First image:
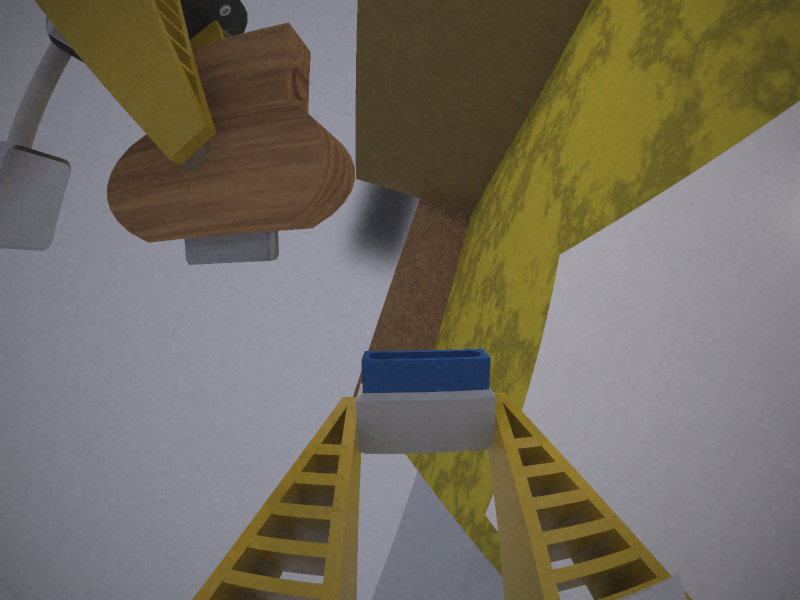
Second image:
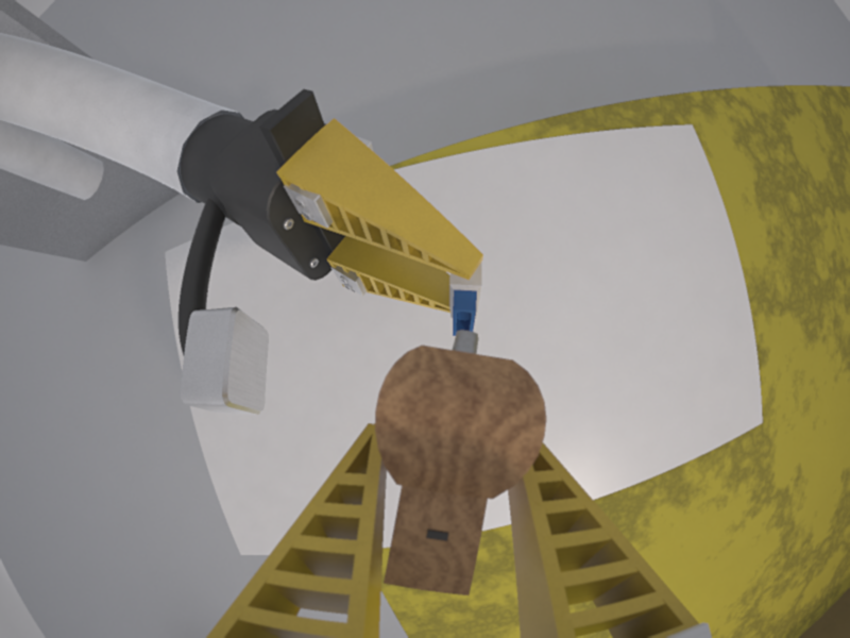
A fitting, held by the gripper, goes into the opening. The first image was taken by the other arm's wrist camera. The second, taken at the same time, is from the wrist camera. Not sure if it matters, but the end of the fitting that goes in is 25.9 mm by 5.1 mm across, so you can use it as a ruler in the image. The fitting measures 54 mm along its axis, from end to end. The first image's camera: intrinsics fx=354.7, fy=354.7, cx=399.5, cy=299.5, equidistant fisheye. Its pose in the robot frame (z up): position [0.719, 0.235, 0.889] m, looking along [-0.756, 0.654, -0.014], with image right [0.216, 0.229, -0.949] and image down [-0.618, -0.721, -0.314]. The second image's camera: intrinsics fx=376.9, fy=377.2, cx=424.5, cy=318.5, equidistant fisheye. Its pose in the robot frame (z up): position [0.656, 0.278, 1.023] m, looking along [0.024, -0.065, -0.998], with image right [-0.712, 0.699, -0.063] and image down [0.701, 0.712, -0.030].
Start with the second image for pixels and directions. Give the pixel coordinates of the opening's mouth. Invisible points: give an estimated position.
[463, 324]

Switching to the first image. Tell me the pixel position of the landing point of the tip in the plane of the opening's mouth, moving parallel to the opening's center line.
[237, 354]

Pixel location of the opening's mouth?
[425, 354]

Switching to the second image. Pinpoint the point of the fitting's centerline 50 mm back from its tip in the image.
[428, 549]

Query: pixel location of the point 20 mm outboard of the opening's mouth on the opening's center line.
[460, 375]

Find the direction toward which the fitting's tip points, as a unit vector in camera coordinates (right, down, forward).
[0.17, -0.92, 0.34]

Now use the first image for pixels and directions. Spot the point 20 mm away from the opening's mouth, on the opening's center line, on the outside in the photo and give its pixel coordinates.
[425, 268]

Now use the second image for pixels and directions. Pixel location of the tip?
[462, 346]

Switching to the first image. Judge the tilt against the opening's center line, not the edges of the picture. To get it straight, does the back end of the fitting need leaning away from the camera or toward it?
Away from the camera

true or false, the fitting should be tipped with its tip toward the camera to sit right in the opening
true

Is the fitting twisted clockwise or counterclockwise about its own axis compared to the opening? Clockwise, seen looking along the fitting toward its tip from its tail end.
Clockwise

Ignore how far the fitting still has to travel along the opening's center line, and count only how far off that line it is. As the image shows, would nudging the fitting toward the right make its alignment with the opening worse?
No

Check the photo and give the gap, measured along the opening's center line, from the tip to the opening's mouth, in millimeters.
23 mm

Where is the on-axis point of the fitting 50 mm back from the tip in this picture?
[231, 66]

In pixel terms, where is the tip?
[230, 261]

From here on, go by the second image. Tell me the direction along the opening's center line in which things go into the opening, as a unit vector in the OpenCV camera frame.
[0.08, -0.93, 0.35]

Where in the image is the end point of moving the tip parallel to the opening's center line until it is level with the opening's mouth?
[466, 265]

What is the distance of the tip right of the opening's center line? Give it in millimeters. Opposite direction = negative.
0

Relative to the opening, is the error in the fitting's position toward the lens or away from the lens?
Toward the lens

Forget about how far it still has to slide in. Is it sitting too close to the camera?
Yes
